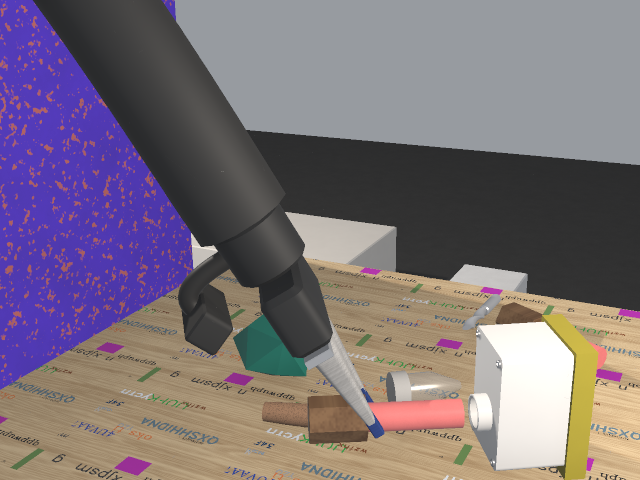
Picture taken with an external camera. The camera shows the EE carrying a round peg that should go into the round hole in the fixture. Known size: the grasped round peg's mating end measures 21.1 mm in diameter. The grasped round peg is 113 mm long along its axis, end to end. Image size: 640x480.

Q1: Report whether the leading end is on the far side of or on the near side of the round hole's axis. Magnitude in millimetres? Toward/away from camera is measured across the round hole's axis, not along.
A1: Unclear from this view: somewhere between 7 mm to the near side and 5 mm to the far side. I'd look again from closer, or from another side.
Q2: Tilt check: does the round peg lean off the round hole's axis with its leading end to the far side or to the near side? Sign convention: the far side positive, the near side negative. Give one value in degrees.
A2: -2
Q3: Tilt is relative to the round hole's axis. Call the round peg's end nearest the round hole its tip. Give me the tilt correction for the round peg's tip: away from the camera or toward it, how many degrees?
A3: Away from the camera, 2°
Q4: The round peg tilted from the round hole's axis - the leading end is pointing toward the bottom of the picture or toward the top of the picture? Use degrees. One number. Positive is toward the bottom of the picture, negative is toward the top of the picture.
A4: +1
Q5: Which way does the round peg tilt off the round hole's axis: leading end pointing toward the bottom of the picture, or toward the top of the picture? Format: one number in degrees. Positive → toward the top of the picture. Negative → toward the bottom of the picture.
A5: -1
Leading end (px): (461, 413)
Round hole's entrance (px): (472, 412)
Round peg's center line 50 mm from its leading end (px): (394, 416)
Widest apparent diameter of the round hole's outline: 31 px
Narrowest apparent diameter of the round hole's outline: 8 px
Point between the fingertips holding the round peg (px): (375, 421)
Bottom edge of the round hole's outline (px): (474, 428)
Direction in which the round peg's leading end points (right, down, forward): [1.00, -0.03, 0.05]
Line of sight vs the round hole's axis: 75°
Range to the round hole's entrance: 63.1 cm
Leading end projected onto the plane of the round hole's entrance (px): (472, 412)
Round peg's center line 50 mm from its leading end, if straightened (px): (394, 417)
